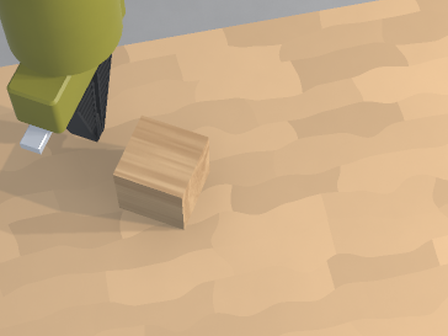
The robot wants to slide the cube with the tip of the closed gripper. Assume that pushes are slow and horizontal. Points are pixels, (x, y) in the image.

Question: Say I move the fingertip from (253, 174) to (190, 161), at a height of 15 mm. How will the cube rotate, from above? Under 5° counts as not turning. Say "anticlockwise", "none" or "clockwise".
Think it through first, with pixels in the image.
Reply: In the image, it goes mostly left.
The center of mass is at (163, 173).
The push's line passes above the center of mass.
Pushing left, above the center of mass, turns it counterclockwise.
Answer: anticlockwise
